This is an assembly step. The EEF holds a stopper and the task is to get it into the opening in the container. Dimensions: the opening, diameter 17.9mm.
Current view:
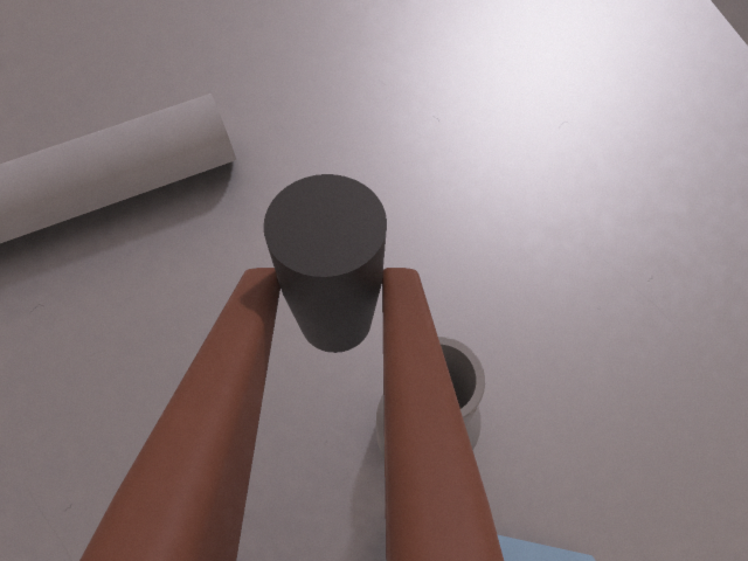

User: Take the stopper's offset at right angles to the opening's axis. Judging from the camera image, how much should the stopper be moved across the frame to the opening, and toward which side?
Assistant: 23 mm toward the right
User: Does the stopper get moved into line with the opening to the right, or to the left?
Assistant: right
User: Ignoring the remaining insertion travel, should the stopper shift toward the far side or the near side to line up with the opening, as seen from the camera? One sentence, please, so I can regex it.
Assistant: It should shift toward the far side.
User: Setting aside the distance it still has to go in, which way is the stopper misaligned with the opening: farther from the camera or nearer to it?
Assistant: Nearer
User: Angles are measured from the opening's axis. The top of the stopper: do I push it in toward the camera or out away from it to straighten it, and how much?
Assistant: In toward the camera, 5 degrees
